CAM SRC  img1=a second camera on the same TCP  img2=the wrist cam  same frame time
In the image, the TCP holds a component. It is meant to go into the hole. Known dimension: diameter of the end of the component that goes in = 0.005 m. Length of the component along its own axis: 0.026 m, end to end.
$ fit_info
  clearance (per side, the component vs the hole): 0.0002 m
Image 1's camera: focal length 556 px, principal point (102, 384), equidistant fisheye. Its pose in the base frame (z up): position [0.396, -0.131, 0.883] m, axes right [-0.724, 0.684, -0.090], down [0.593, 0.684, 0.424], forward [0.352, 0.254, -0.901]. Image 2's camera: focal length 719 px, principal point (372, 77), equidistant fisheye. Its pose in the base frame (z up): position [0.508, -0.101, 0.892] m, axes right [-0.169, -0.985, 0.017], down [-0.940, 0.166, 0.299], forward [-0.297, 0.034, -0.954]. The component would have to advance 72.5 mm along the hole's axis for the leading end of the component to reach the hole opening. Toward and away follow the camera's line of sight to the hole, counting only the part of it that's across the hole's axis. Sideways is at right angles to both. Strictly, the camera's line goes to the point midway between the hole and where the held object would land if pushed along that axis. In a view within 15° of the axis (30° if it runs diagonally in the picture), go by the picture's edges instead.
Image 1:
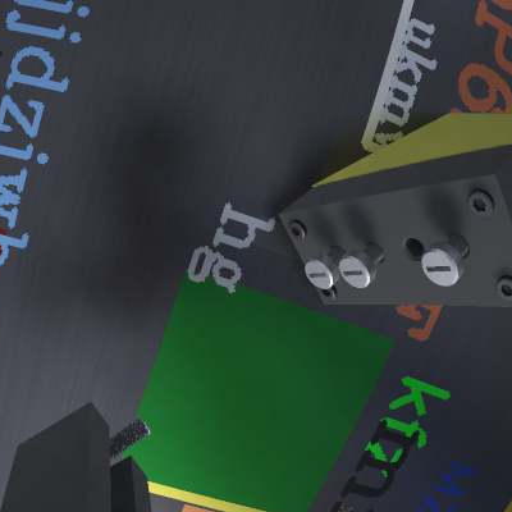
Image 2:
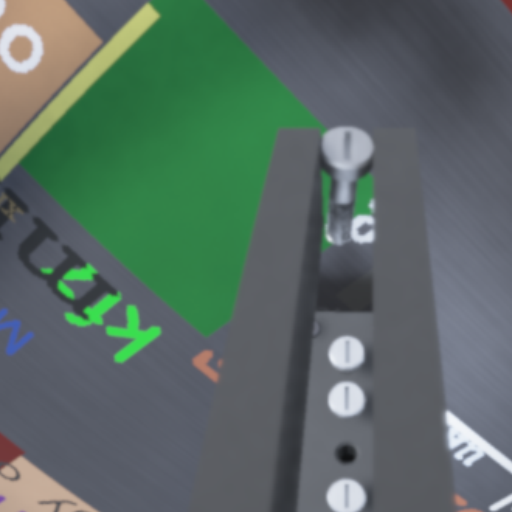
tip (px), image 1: (145, 425)
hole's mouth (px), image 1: (413, 249)
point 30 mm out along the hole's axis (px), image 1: (348, 318)
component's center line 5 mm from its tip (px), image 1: (127, 437)
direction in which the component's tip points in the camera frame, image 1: [0.83, -0.54, 0.14]
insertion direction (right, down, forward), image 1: [0.75, -0.62, 0.23]
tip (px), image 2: (338, 234)
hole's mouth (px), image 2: (347, 453)
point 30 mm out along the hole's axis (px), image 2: (345, 431)
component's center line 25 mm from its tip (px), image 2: (347, 149)
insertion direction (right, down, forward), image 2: [-0.02, 0.64, 0.76]
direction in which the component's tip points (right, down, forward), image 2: [-0.09, 0.73, 0.68]
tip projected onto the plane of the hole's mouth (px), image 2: (344, 351)
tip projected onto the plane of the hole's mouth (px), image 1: (331, 259)
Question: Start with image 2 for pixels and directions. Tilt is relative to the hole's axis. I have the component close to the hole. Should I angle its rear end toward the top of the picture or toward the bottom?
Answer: Bottom
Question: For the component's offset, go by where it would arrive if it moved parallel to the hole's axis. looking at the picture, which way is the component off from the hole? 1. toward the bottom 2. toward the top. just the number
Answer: 2
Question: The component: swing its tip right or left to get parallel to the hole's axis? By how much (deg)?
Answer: right, 4°
